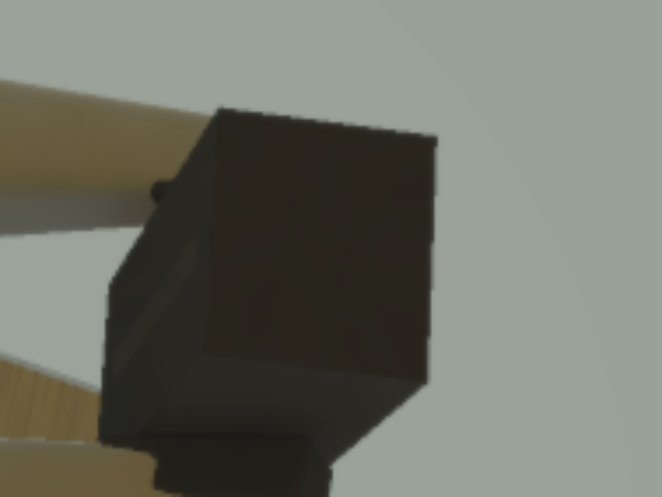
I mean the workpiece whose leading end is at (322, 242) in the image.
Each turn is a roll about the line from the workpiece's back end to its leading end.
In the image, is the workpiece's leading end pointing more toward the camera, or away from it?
toward
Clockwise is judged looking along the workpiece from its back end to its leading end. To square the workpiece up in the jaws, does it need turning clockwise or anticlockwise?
anticlockwise
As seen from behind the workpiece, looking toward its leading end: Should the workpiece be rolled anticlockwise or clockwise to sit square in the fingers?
anticlockwise
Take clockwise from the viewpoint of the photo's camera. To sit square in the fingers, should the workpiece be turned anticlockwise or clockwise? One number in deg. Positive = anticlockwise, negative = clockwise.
-7
